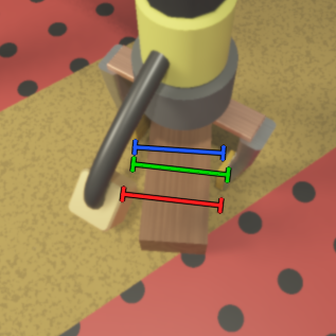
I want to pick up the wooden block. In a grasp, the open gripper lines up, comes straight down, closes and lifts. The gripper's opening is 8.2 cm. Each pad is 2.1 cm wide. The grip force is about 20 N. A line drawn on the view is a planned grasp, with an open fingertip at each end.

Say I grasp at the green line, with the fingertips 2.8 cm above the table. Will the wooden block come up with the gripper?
Yes
